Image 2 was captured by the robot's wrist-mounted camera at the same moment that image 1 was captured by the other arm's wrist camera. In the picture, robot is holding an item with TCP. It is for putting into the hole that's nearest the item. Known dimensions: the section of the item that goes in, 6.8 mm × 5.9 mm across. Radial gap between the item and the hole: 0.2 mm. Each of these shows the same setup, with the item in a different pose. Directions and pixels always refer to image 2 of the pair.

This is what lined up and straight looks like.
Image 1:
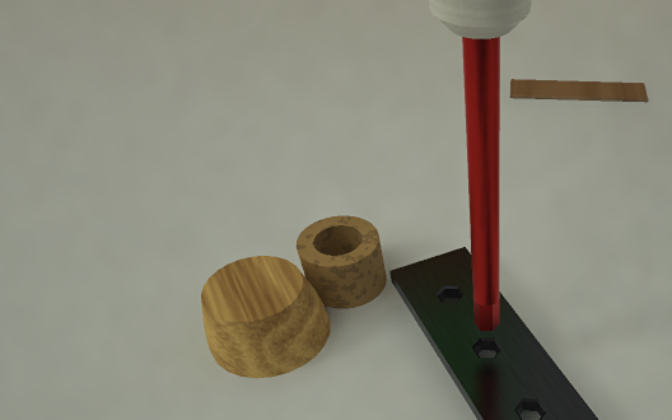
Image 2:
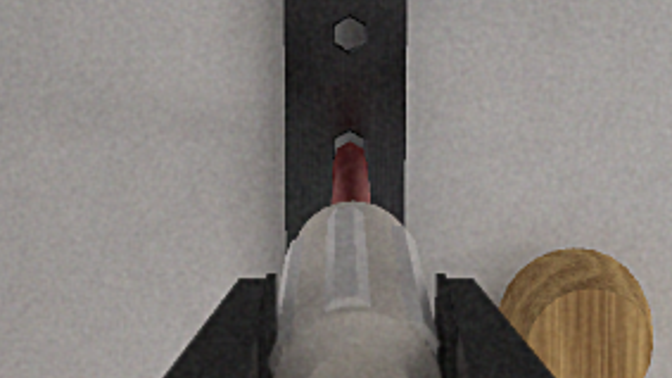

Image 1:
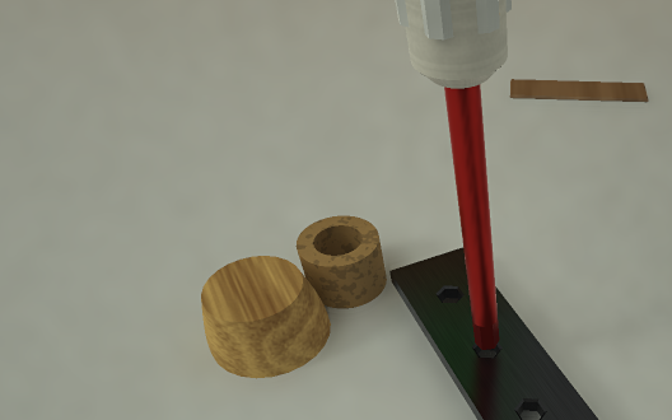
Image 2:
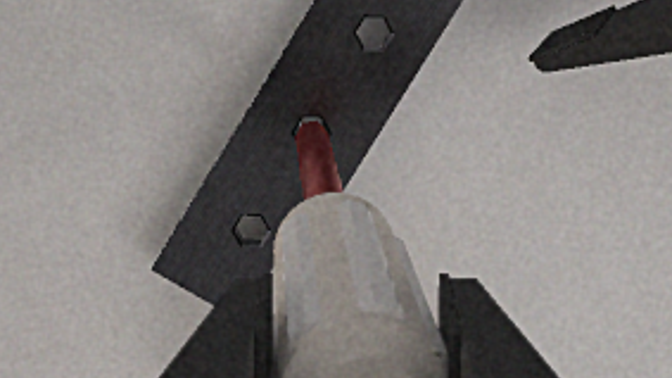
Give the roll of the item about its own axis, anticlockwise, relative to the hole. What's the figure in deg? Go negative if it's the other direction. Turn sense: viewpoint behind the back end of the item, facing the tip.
9
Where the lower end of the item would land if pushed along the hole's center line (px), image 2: [311, 133]
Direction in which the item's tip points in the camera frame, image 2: [-0.09, -0.20, 0.98]
